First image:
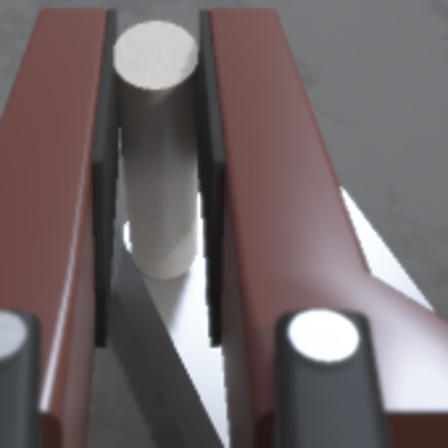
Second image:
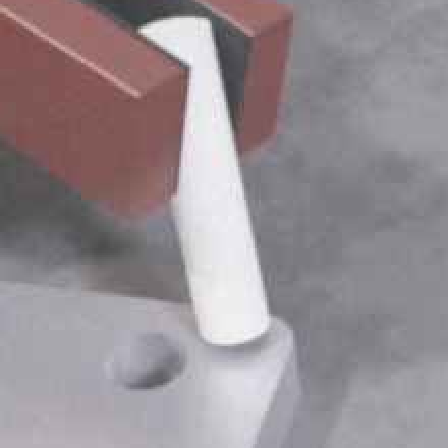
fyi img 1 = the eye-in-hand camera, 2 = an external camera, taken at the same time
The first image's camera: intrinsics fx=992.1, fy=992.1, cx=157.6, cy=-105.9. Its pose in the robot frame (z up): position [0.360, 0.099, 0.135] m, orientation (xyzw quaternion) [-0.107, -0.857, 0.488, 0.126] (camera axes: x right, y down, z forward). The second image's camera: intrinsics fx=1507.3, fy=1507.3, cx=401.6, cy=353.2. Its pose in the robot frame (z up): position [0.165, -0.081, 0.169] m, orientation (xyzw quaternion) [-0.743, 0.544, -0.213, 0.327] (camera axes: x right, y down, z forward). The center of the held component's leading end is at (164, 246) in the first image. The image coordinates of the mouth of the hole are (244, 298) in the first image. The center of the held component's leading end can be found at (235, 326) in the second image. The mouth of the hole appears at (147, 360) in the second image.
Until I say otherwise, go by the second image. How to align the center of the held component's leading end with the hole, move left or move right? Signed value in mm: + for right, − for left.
-14

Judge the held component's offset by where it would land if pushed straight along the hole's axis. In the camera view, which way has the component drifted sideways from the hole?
To the right

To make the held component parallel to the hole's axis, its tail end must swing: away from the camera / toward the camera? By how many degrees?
15° toward

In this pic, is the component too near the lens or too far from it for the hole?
Too far

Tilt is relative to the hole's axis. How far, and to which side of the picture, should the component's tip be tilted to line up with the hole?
2° to the left

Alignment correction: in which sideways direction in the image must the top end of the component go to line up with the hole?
Right

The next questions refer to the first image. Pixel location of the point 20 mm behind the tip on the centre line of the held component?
(161, 174)

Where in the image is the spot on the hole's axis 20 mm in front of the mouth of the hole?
(267, 203)

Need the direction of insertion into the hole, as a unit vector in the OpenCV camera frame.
[-0.11, 0.86, 0.49]

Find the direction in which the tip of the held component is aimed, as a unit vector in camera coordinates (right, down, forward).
[0.03, 0.74, 0.67]

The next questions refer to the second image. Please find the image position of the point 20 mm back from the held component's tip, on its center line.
(209, 207)

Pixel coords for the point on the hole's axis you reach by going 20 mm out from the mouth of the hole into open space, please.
(124, 259)

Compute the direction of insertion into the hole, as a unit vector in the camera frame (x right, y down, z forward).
[0.04, 0.72, 0.70]

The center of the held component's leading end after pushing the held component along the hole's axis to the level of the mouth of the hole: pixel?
(236, 333)

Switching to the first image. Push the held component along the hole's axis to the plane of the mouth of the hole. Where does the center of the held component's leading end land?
(163, 252)
